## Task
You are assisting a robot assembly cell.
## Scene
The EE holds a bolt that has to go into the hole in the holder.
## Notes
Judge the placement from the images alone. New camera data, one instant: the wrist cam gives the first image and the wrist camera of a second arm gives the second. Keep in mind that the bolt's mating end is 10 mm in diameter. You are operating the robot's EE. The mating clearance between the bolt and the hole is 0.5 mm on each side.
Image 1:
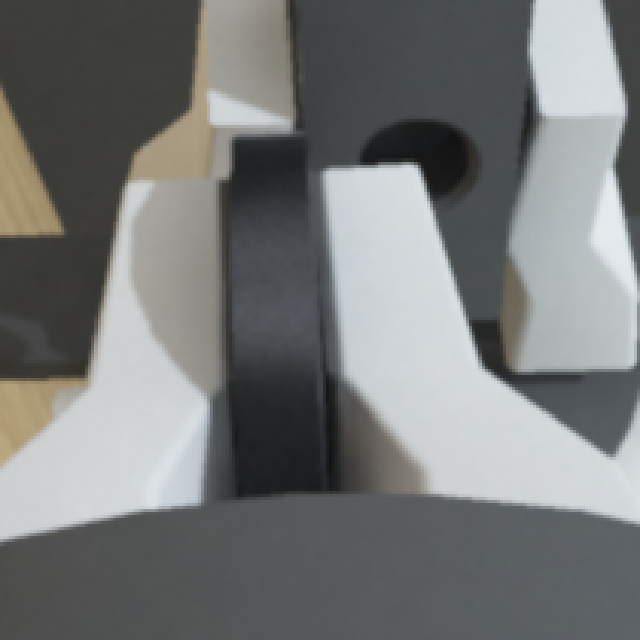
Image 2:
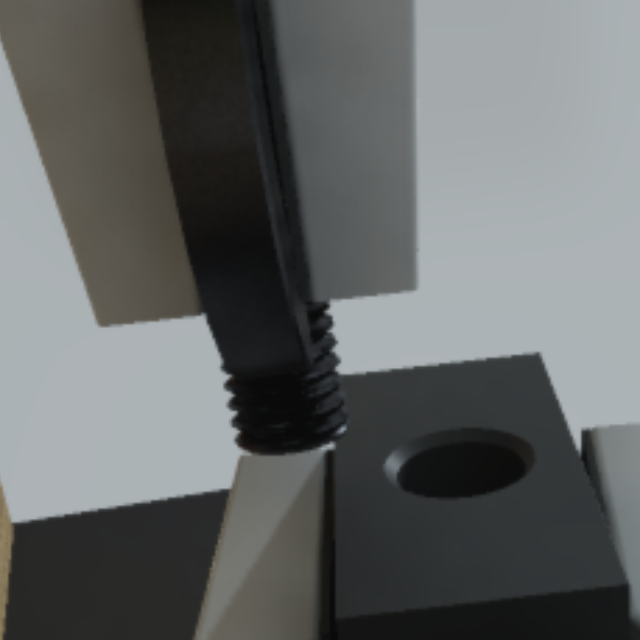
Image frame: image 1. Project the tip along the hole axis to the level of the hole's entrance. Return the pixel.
(274, 172)
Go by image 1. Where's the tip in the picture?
(275, 197)
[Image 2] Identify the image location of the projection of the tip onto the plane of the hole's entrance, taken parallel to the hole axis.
(299, 475)
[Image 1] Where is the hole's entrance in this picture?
(414, 170)
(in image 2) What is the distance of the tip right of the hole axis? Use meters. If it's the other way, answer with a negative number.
-0.014
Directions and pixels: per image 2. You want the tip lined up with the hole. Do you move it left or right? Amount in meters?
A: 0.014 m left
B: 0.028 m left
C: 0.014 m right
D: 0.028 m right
C
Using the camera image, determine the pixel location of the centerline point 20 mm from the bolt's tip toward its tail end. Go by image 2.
(251, 193)
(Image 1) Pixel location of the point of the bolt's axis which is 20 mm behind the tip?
(280, 328)
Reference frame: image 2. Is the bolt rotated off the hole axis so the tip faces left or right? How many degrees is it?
Right, 0.8°
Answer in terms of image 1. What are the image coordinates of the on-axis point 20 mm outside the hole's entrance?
(439, 316)
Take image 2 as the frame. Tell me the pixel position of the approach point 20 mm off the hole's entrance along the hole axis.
(438, 230)
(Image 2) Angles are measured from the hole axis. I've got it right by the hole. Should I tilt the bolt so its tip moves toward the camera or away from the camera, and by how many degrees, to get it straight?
Tip away from the camera, 7.1°
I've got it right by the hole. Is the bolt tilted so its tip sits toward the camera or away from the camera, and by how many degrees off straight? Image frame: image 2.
Tip toward the camera, 7.1°
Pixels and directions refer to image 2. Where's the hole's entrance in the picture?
(459, 461)
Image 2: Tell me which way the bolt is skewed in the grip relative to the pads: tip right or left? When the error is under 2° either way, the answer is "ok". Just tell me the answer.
ok
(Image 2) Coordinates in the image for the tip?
(293, 436)
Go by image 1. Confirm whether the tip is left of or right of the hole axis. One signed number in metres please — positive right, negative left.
-0.014
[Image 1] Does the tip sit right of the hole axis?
No
